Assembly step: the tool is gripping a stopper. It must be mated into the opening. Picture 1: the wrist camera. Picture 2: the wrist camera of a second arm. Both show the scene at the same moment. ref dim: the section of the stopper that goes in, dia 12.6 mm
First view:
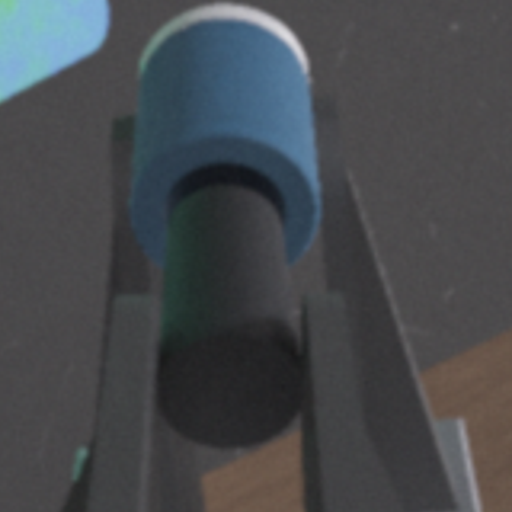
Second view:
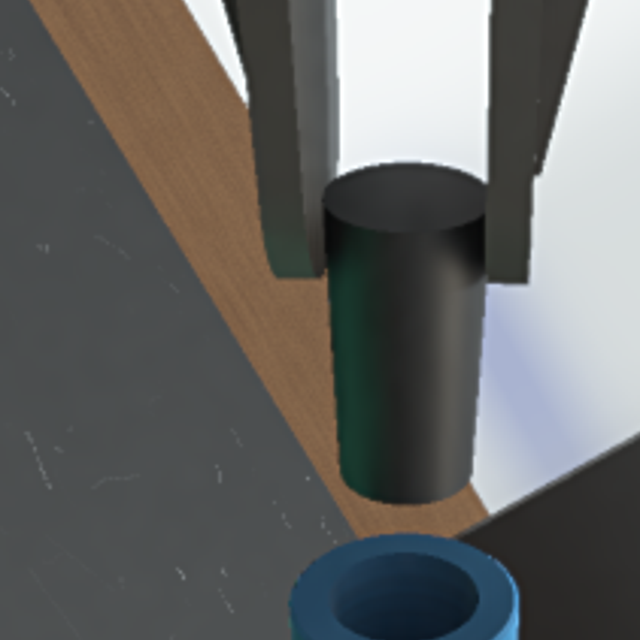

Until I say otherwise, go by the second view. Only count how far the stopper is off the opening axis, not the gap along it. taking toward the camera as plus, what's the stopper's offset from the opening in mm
-5 mm

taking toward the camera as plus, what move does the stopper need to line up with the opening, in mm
+5 mm

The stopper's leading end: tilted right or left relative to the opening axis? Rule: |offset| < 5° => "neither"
neither

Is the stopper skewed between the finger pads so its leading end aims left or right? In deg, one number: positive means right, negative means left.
-1
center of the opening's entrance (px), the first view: (224, 214)
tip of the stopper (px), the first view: (224, 233)
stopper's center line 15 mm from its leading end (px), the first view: (227, 323)
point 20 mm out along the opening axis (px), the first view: (225, 327)
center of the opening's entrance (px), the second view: (403, 596)
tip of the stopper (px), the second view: (406, 468)
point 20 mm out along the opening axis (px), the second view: (400, 402)
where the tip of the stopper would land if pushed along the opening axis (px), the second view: (407, 565)
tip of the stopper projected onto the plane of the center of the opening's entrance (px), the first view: (223, 177)
